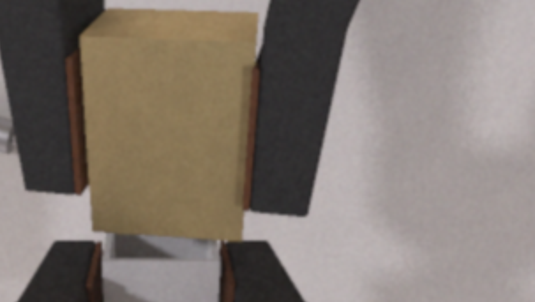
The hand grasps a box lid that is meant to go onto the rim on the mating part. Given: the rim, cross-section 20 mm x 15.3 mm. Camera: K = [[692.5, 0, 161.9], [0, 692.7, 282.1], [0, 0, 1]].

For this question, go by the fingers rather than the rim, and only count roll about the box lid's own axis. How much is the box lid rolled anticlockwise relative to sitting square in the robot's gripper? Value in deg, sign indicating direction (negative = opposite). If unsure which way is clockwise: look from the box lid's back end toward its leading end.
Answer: +4

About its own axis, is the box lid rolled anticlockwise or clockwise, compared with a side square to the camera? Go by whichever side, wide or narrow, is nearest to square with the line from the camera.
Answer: Clockwise

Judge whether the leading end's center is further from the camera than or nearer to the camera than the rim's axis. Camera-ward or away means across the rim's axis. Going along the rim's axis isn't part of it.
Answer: Nearer

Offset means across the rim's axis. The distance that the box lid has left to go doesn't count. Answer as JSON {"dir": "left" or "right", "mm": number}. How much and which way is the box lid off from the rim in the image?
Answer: {"dir": "right", "mm": 2}

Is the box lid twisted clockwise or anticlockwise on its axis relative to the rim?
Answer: Clockwise

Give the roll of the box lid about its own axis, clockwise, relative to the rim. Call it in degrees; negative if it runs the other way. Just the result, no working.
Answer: +8
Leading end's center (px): (173, 210)
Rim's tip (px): (161, 239)
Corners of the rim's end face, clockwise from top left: (107, 220), (214, 220), (220, 261), (102, 261)
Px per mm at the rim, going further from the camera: 2.7
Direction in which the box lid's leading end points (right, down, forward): [0.00, 0.84, 0.54]
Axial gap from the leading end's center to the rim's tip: 7 mm
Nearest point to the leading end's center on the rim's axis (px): (161, 204)
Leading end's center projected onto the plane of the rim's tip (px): (173, 245)
